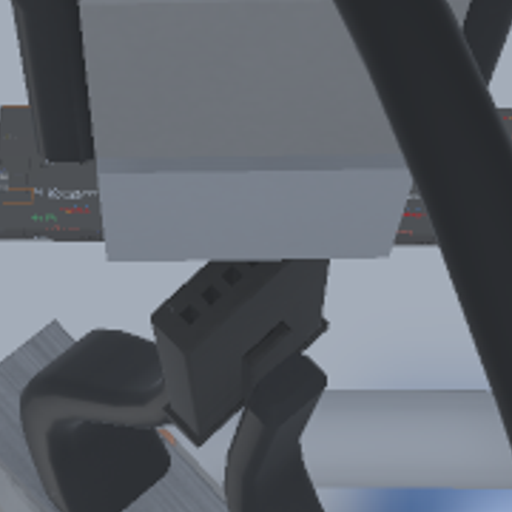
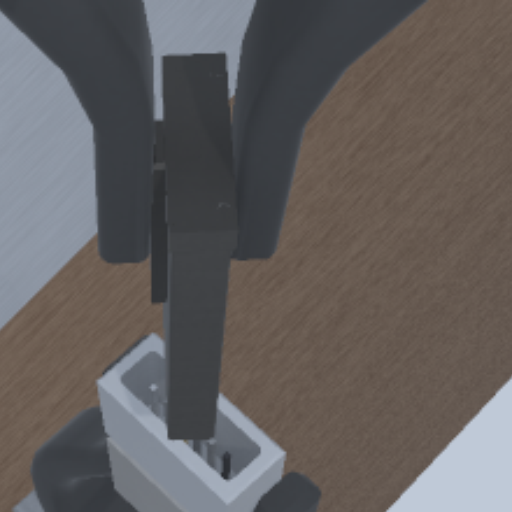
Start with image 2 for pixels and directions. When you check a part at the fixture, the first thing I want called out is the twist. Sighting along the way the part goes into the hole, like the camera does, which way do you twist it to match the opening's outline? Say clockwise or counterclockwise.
counterclockwise

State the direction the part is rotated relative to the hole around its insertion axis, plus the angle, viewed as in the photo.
clockwise, 42°

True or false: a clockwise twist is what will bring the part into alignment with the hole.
False

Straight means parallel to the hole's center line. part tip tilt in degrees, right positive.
-2

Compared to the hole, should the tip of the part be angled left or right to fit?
Right.

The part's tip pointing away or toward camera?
toward
